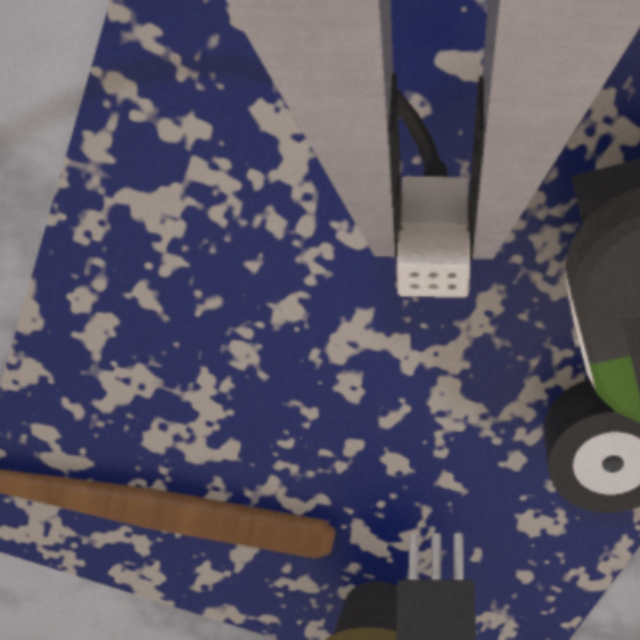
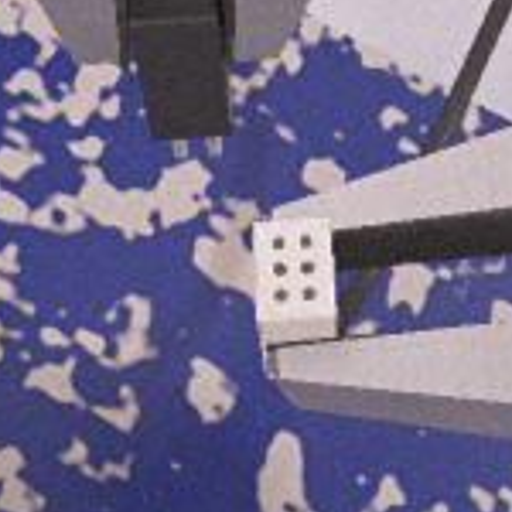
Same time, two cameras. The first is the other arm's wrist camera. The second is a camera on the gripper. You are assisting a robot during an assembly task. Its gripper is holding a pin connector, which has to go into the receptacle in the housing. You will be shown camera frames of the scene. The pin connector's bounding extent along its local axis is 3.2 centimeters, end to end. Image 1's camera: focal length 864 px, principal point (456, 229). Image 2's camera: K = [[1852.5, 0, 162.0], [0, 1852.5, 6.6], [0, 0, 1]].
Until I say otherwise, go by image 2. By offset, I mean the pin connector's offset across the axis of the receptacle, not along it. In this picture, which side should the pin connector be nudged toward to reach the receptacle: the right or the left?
It should be nudged toward the right.
